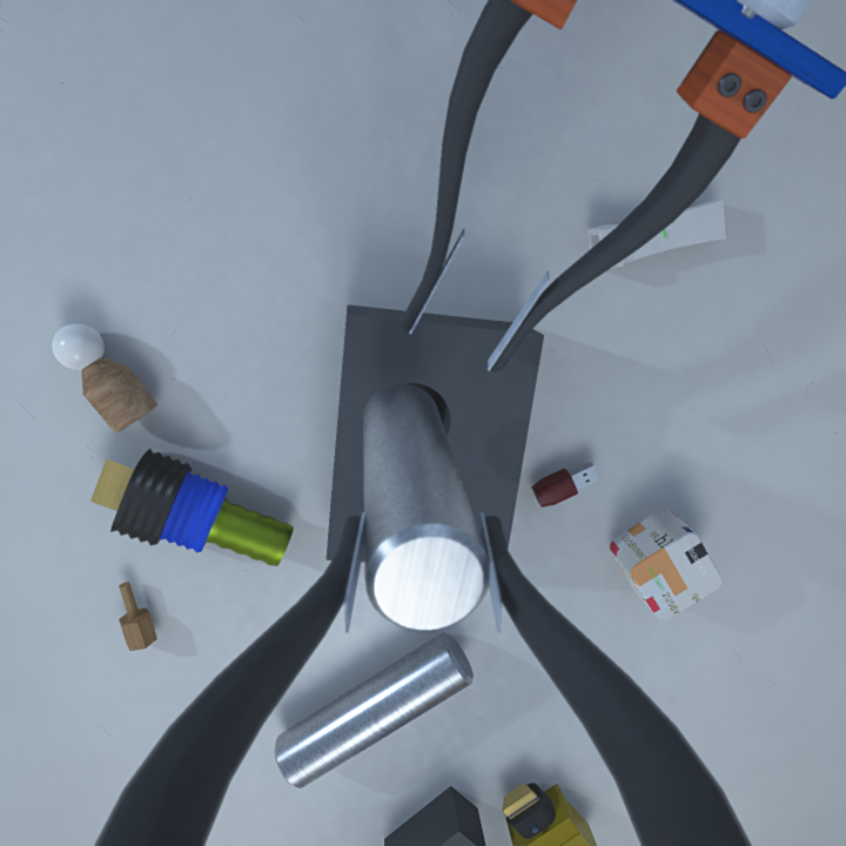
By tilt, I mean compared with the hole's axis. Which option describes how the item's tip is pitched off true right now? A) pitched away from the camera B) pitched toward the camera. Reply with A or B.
B
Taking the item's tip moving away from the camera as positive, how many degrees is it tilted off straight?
-4.0°
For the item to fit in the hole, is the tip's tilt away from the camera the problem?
No
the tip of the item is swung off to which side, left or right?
right
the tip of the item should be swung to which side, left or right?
left
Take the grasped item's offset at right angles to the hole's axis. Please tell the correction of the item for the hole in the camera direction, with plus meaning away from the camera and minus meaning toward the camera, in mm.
+9.3 mm
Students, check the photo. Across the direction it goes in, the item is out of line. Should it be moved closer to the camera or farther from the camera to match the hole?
Farther
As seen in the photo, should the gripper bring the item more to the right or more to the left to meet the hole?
It should bring it more to the right.
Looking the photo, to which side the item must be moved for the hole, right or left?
Right
